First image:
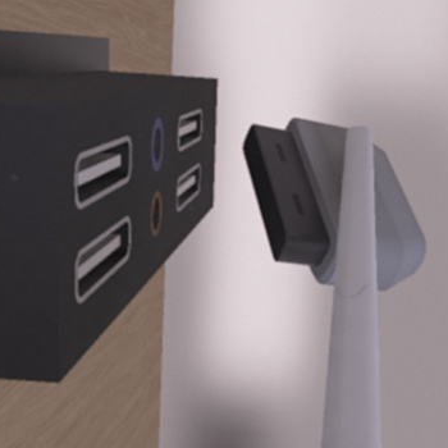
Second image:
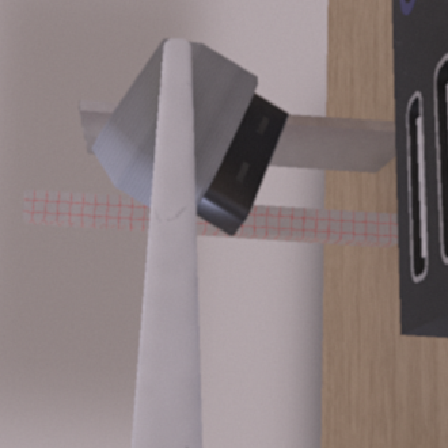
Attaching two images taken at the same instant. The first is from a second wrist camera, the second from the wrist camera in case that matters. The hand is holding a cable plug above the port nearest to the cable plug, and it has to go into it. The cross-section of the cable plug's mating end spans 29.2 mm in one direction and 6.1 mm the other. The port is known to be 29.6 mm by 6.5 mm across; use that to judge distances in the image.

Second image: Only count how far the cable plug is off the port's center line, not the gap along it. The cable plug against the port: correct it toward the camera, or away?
away

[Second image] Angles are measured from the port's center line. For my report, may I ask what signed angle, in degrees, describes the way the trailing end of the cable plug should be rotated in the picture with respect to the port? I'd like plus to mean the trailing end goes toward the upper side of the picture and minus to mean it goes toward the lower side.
-27°
